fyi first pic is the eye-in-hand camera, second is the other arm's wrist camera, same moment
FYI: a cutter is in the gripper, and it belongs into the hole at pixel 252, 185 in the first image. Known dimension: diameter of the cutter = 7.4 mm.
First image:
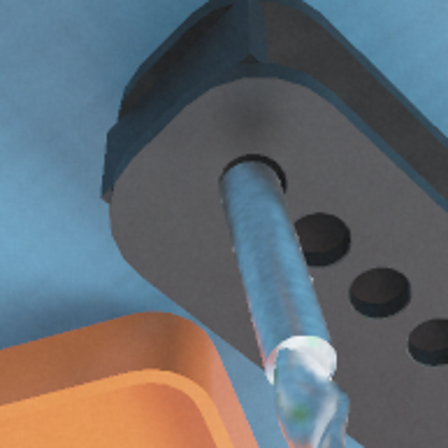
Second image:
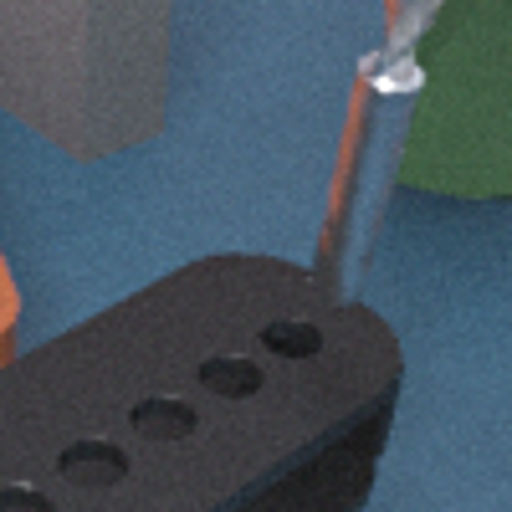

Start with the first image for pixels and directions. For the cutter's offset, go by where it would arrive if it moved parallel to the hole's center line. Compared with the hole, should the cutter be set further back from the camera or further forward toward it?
Further back

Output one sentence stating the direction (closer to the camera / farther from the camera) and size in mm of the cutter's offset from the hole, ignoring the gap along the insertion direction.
The cutter is 4.6 mm closer to the camera.

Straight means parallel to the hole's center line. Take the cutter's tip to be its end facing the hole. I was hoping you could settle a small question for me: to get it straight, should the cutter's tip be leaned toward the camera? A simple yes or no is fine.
Yes

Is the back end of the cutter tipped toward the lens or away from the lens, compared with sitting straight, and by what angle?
Toward the lens, 2°

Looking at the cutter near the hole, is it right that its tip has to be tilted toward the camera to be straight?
Yes

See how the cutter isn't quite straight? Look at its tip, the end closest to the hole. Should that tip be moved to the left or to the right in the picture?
Right
